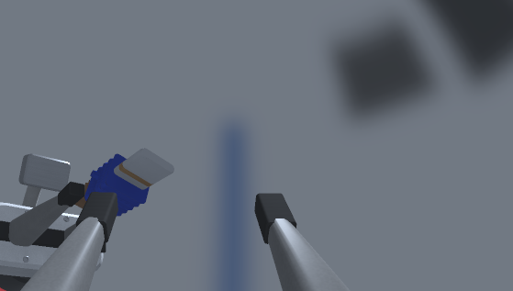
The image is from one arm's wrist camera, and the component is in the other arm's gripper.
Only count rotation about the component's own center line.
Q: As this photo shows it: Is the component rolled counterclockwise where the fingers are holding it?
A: No
